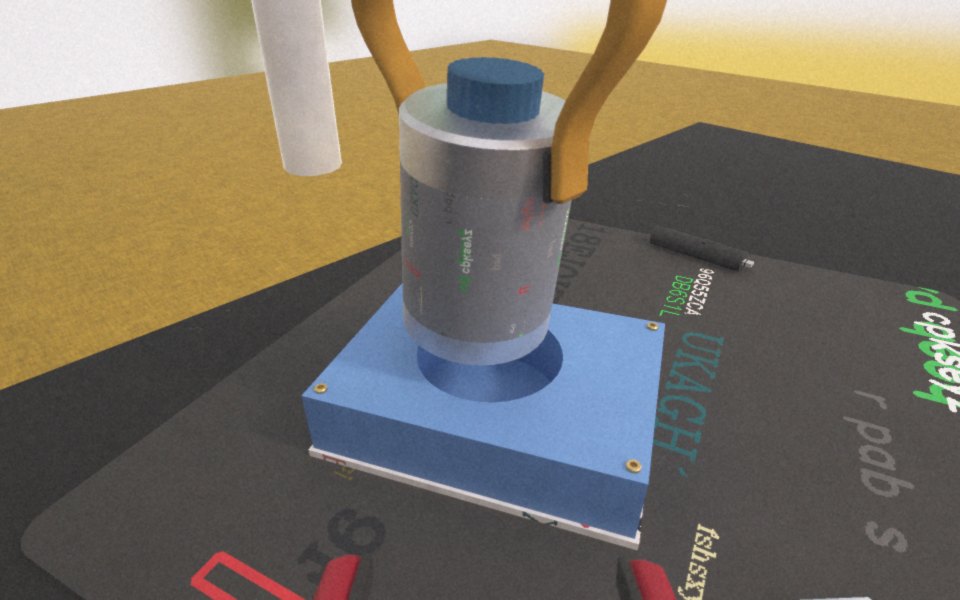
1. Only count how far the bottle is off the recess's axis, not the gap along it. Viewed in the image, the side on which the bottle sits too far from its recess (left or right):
Left
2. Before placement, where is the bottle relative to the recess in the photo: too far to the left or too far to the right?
It's too far to the left.
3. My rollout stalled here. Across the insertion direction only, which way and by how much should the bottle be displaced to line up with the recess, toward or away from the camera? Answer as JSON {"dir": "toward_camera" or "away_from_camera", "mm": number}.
{"dir": "toward_camera", "mm": 3}
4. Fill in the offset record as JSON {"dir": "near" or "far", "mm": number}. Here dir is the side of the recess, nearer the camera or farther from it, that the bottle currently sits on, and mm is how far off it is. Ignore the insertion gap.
{"dir": "far", "mm": 3}
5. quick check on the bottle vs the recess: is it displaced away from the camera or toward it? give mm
away from the camera, 3 mm
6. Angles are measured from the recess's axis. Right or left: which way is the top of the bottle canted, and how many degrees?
Right, 4.0 degrees
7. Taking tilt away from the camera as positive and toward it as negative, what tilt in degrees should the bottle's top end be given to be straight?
+4.5°
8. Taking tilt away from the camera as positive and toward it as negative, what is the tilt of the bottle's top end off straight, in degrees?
-4.5°
